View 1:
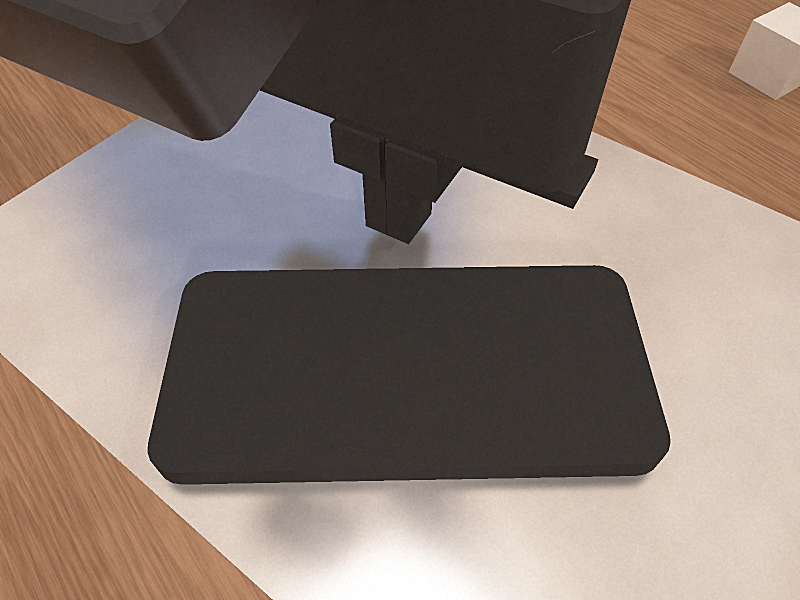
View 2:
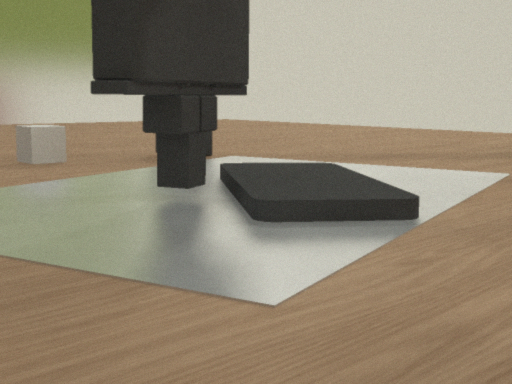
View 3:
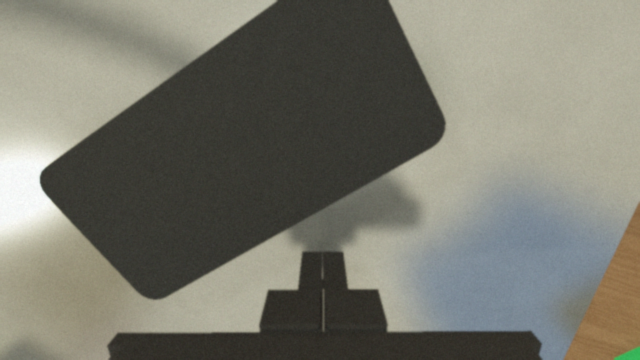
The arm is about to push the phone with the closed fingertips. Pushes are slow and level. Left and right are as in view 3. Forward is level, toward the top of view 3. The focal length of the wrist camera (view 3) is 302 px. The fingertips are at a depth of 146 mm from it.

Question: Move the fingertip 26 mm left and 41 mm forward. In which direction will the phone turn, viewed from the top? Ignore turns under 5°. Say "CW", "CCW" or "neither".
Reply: neither

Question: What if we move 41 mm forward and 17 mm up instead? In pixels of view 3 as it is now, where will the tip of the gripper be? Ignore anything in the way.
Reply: (323, 202)

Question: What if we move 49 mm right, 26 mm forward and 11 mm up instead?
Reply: (439, 230)

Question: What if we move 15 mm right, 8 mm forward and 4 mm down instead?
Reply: (353, 248)
